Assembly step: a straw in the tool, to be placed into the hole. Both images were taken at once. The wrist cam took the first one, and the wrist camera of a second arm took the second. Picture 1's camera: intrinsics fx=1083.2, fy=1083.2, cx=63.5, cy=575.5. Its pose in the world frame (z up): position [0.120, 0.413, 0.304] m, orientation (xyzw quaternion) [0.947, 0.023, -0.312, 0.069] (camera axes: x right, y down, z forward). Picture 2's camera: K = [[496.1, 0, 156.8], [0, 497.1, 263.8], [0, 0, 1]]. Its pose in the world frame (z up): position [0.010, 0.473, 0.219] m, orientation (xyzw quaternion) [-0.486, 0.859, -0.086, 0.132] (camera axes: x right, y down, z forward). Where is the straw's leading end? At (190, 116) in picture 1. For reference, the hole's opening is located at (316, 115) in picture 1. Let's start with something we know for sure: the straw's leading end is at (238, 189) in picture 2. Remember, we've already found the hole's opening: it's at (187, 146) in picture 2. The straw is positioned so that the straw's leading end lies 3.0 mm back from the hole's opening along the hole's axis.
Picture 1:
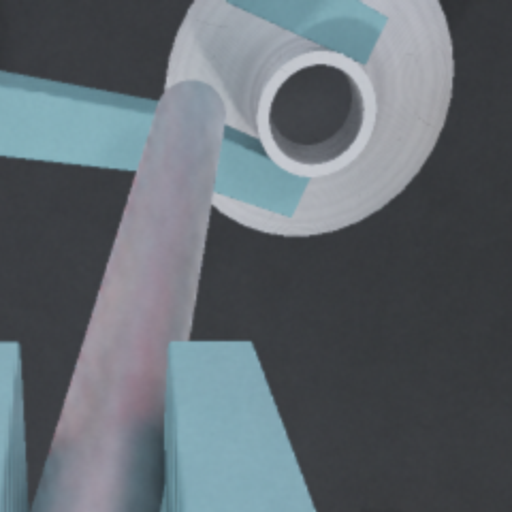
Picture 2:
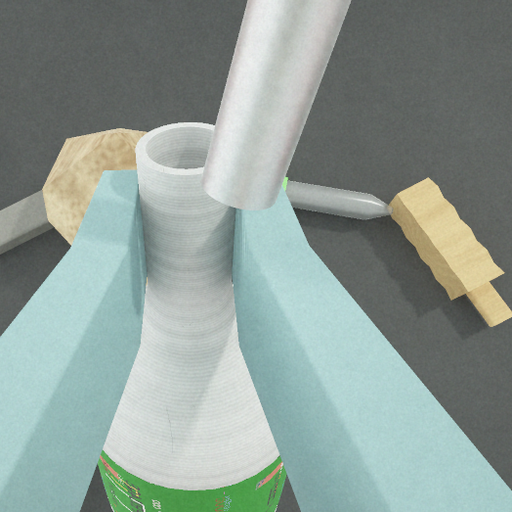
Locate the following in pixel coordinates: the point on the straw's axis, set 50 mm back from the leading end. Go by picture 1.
(155, 263)
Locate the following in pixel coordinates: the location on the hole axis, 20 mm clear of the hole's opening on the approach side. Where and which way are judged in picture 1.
(321, 127)
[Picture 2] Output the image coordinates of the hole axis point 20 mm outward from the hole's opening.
(185, 17)
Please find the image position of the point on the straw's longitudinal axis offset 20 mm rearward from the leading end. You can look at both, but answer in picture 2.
(288, 32)
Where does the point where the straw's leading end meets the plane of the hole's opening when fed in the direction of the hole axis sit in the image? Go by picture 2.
(237, 207)
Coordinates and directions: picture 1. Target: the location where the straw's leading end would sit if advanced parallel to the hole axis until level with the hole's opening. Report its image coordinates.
(191, 115)
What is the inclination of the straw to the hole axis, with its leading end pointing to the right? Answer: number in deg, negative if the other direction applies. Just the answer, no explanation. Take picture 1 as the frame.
0
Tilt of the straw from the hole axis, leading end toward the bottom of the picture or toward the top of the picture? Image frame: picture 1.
up
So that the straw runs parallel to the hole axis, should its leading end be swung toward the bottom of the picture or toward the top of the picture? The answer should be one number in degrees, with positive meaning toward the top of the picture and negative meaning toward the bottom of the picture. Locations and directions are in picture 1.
-14
